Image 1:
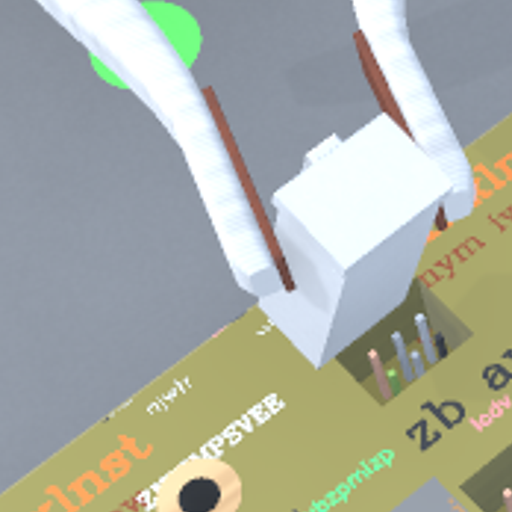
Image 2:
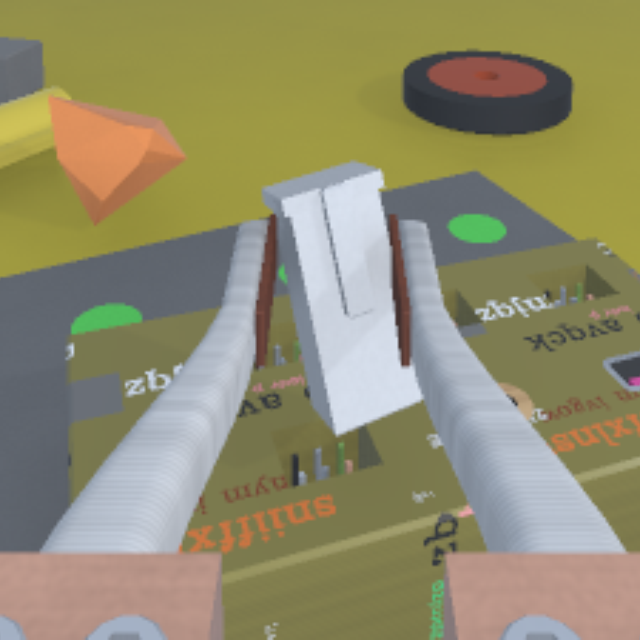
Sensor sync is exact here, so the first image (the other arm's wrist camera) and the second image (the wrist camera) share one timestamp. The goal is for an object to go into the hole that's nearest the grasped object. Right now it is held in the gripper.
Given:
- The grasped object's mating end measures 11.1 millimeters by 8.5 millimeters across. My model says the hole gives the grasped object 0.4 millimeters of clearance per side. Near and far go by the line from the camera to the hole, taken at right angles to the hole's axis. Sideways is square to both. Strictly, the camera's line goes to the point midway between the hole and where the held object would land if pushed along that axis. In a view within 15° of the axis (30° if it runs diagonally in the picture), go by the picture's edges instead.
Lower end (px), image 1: (331, 304)
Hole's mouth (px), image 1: (399, 340)
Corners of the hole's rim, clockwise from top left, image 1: (324, 347), (416, 276), (474, 334), (382, 407)
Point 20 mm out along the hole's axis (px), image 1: (367, 237)
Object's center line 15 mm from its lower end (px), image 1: (349, 243)
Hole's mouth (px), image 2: (325, 447)
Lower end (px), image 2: (367, 405)
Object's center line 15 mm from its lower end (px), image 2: (340, 278)
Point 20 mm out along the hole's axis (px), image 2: (325, 298)
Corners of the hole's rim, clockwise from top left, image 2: (270, 431), (358, 411), (383, 463), (288, 488)
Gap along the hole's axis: 8 mm
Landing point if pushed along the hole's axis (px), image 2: (366, 461)
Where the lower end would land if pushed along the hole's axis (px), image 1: (344, 341)

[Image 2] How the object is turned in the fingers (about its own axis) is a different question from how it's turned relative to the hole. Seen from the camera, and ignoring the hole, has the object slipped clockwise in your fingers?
No

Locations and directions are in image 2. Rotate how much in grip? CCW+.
-20.0°

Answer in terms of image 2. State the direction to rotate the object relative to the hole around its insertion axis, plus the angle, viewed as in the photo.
clockwise, 3.6°

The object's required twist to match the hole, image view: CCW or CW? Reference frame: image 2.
CW

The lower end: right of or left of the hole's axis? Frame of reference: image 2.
Right

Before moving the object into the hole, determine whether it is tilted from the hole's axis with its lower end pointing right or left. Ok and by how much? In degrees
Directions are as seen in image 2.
Right, 12.3 degrees

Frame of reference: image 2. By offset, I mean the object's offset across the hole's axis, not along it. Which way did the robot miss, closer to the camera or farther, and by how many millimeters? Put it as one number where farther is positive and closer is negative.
-2 mm

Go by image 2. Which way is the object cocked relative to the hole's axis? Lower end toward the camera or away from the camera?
Toward

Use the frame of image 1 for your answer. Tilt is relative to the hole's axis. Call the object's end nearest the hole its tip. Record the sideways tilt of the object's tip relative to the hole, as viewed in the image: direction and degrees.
Left, 13.1°

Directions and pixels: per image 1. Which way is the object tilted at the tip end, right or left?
Left
